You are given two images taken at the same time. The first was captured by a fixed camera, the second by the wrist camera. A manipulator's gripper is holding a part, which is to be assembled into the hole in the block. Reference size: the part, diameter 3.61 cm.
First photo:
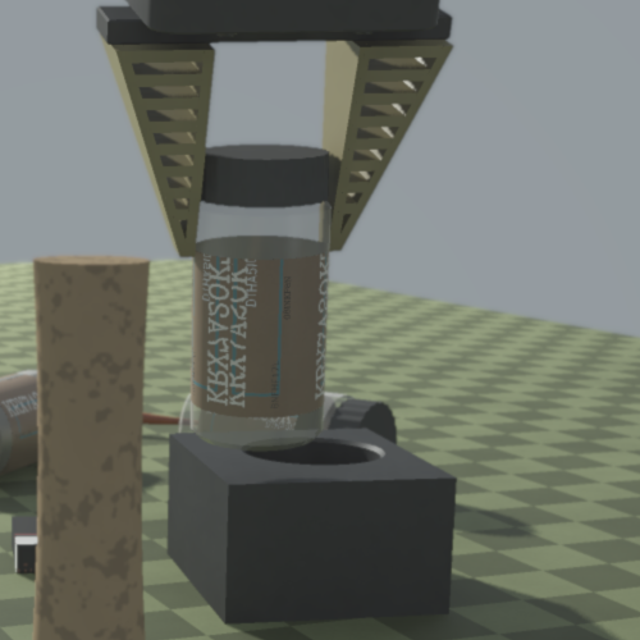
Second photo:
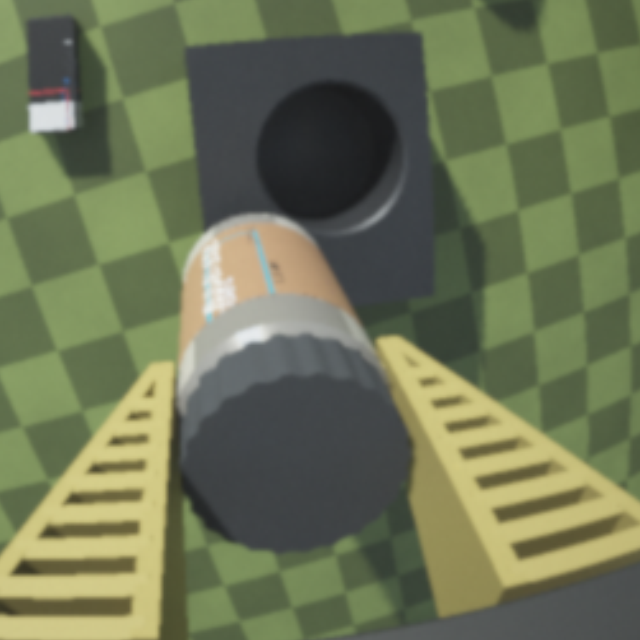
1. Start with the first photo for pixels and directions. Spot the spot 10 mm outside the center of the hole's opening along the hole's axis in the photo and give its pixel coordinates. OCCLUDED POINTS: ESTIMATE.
(314, 417)
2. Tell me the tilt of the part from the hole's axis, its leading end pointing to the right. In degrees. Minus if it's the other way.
0
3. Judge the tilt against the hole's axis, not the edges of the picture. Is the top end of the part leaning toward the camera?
Yes
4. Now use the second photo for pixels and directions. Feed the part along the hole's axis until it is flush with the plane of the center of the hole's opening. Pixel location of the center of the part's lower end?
(250, 269)
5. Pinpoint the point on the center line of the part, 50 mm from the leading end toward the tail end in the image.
(278, 382)
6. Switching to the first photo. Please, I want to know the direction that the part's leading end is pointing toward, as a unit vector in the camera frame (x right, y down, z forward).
[0.01, 0.95, 0.32]
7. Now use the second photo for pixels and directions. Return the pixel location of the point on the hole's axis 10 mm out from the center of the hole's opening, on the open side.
(343, 161)
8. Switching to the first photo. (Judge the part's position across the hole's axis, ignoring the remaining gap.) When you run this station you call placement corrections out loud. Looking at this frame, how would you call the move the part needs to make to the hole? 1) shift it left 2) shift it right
2
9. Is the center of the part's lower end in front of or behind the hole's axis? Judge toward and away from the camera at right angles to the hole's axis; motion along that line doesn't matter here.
In front
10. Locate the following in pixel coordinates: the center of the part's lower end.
(256, 433)
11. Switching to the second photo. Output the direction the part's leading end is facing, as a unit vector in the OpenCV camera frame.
[-0.03, -0.37, 0.93]
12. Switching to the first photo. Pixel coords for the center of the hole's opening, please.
(312, 450)
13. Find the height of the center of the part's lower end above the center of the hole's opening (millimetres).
10.9 mm
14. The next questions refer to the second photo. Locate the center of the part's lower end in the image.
(255, 280)
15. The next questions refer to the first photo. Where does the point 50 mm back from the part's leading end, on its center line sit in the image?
(260, 252)
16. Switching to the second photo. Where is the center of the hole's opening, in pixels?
(334, 158)
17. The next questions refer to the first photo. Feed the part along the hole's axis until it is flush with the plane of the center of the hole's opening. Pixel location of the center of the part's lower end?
(255, 472)
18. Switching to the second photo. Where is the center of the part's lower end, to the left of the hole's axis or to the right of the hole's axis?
Left
